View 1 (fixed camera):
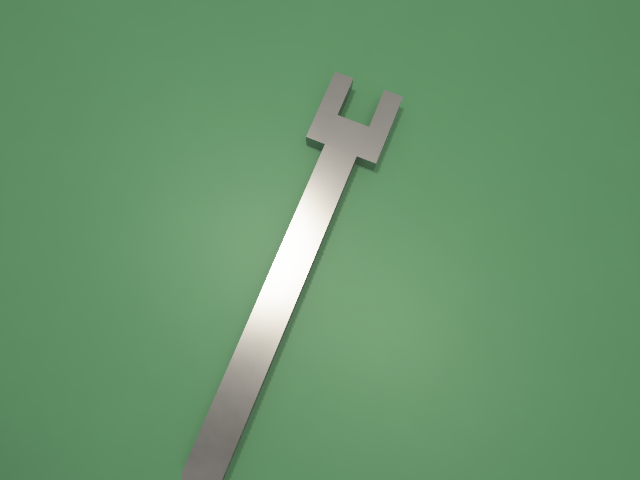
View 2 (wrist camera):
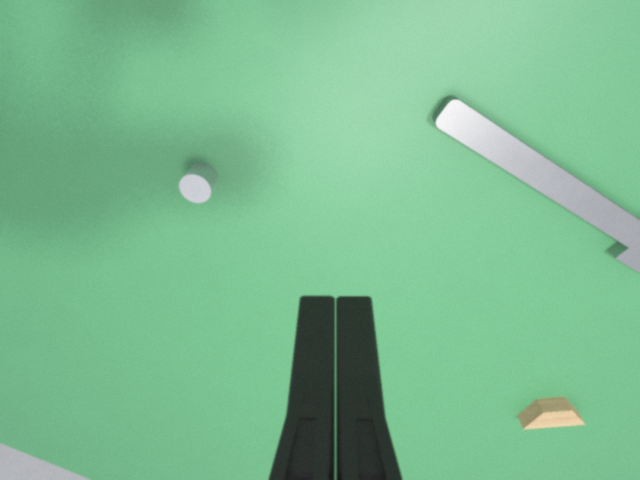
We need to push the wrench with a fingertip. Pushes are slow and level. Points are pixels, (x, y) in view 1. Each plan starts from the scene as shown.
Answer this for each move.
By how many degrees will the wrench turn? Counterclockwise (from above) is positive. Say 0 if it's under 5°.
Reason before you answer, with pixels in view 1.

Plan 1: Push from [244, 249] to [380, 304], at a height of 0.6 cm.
Center of mass: [299, 250]
Looking along the push, its line passes 1.1 cm right of the center of mass.
Pushing on the right turns it counterclockwise.
Answer: 33

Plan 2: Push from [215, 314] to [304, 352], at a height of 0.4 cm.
Center of mass: [299, 250]
Looking along the push, its line passes 5.2 cm right of the center of mass.
Pushing on the right turns it counterclockwise.
Answer: 19

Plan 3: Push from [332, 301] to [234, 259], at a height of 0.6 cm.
Center of mass: [299, 250]
Looking along the push, its line passes 2.0 cm left of the center of mass.
Pushing on the left turns it clockwise.
Answer: -25

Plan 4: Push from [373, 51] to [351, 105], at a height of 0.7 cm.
Center of mass: [299, 250]
Looking along the push, its line passes 0.3 cm right of the center of mass.
That leaves almost no lever to turn it.
Answer: 0
